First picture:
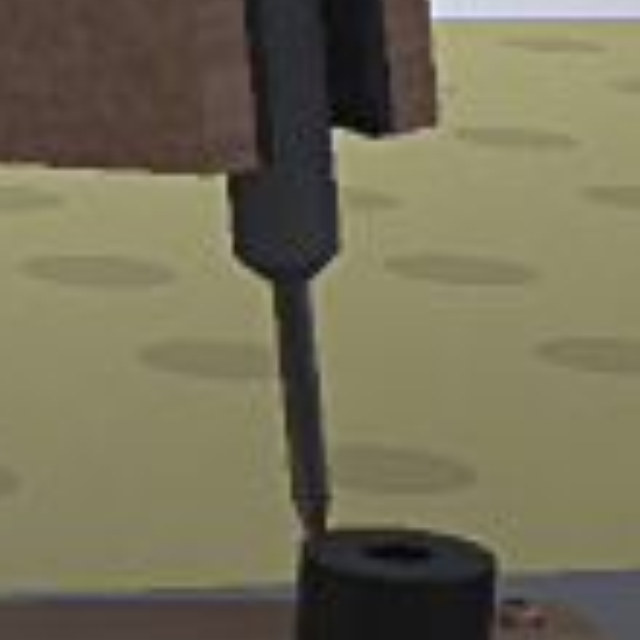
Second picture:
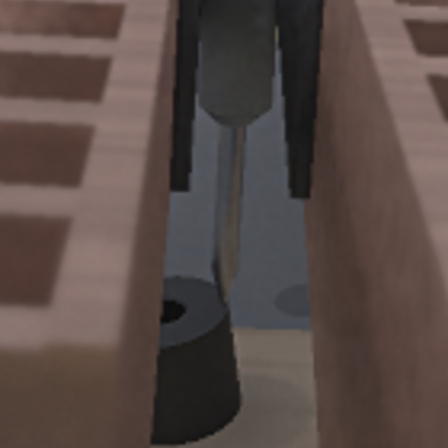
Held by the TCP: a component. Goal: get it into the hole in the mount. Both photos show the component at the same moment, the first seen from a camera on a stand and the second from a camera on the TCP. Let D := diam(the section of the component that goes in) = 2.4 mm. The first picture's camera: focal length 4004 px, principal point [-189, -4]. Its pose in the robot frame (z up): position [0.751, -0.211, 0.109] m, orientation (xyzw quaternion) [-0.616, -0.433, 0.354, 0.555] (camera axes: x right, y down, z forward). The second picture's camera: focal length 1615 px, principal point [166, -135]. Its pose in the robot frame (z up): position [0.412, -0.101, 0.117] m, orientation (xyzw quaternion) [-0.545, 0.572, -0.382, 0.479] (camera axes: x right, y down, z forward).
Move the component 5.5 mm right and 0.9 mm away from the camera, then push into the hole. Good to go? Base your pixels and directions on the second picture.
Not yet. That move goes the wrong way. Tilt the component's tail end 10° left, pivoting on its tip. Move the component 5.5 mm left and 0.9 mm away from the camera. Then push it straight in.
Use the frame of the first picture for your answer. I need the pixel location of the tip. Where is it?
[316, 553]
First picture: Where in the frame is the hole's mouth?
[397, 552]
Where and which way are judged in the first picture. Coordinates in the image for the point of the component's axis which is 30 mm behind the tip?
[271, 82]
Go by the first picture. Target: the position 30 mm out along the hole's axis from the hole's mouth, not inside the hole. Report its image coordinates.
[429, 75]
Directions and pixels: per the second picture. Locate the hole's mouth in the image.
[161, 310]
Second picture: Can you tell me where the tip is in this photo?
[222, 305]
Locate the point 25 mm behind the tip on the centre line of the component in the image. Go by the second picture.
[237, 41]
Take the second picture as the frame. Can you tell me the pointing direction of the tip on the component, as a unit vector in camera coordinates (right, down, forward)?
[-0.04, 0.96, 0.26]
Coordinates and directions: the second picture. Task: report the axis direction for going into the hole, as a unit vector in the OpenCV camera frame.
[0.13, 0.96, 0.25]
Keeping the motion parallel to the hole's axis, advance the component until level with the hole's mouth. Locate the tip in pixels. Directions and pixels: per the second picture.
[223, 306]
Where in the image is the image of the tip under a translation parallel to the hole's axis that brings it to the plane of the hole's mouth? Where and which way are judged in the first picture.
[316, 556]
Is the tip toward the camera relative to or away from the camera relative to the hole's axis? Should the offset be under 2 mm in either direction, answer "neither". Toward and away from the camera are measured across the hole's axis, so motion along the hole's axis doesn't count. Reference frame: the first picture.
toward
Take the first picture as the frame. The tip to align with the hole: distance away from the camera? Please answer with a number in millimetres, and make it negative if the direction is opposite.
2.6
